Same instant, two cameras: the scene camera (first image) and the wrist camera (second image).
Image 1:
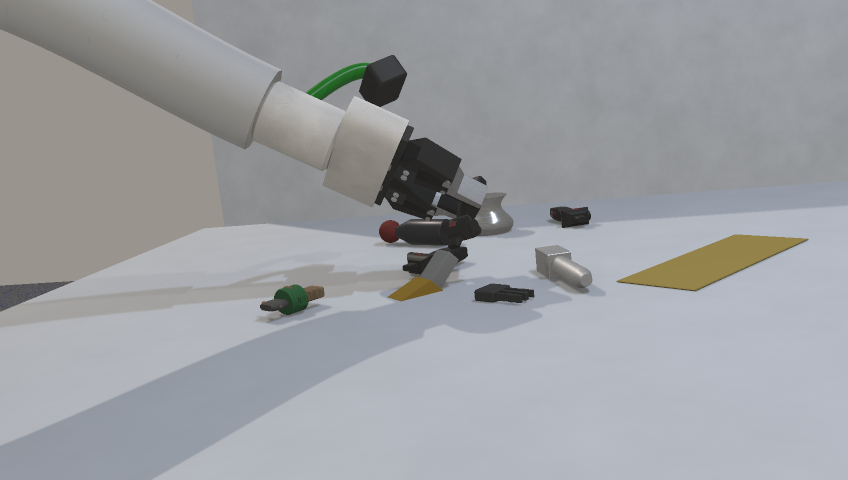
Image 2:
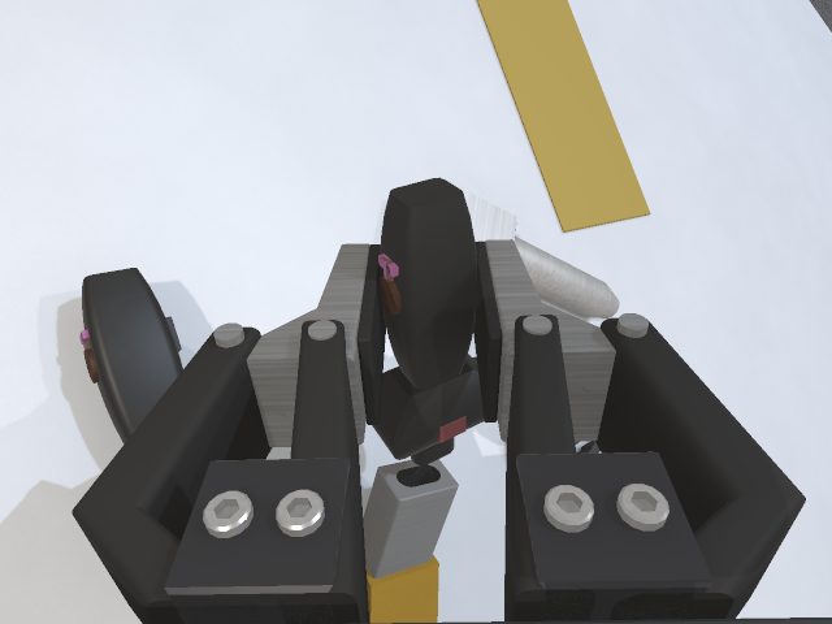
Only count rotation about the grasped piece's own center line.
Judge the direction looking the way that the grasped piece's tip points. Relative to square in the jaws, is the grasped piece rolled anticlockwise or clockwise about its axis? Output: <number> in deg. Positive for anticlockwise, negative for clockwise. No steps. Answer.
30

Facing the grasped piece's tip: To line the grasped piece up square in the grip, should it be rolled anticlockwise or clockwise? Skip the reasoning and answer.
Anticlockwise
